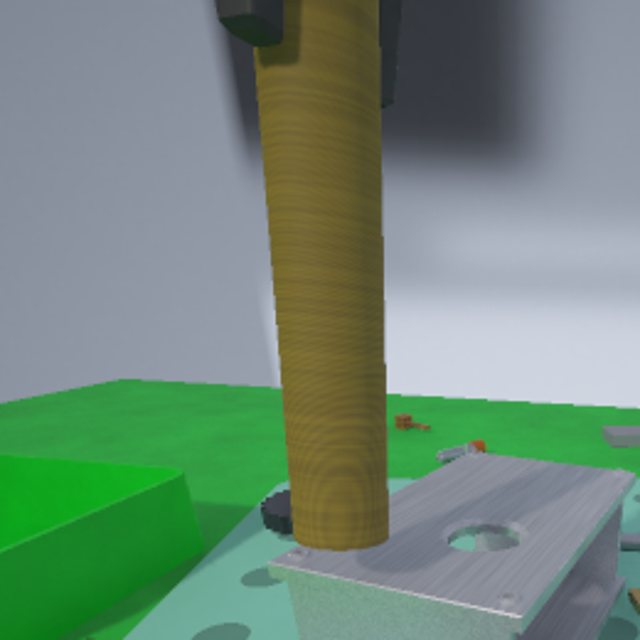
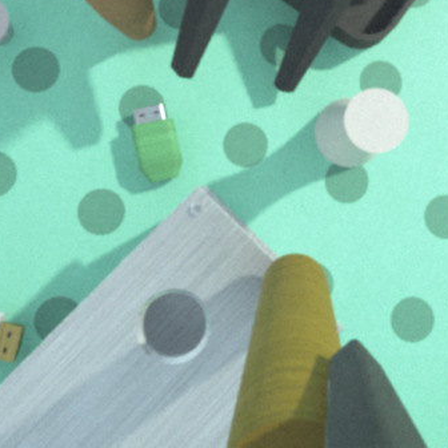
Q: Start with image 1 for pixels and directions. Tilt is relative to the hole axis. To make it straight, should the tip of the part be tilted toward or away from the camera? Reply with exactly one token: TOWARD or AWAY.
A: AWAY

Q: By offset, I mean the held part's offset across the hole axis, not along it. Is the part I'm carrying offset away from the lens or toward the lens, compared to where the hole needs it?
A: It's offset toward the lens.

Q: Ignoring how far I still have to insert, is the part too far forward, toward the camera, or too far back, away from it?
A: It's too far forward.

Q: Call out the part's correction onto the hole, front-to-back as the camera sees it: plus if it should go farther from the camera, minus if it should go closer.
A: +22.3 mm

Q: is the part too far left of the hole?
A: yes

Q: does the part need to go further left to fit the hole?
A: no

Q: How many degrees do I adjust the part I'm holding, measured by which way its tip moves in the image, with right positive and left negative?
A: 5°

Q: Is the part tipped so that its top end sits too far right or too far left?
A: right
